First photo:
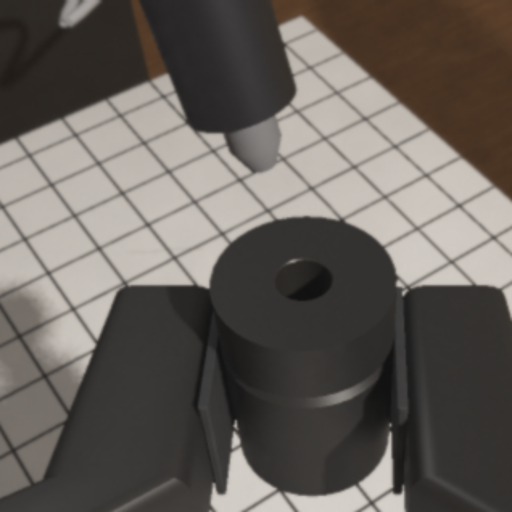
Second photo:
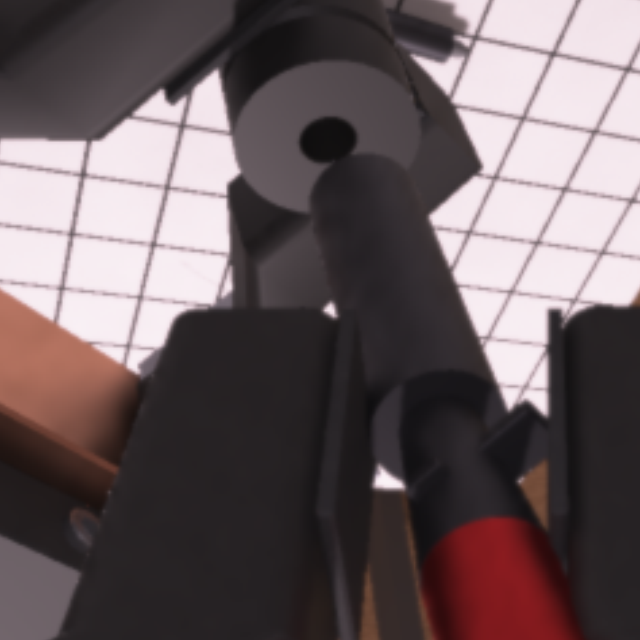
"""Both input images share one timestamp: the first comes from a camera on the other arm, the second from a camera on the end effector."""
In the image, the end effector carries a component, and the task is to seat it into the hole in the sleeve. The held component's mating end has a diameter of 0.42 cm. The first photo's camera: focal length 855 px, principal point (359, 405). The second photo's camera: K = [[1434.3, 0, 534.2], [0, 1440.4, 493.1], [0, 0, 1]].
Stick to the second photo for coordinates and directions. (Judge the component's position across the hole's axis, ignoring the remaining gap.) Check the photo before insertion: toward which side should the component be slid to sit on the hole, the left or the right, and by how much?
The left, 1.3 mm

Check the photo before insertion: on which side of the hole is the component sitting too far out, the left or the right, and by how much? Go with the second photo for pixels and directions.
The right, 1.3 mm

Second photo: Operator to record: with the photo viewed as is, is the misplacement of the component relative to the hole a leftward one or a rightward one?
Rightward

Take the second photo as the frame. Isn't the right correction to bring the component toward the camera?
No

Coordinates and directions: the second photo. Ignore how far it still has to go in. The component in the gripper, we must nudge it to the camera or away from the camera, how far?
Away from the camera, 3.7 mm.

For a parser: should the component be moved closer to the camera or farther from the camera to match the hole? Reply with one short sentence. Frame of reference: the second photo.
It should be moved farther from the camera.

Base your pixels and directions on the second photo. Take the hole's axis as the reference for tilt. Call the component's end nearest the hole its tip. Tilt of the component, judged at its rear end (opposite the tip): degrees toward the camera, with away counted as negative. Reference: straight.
16°

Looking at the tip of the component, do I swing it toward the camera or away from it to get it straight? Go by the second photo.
Toward
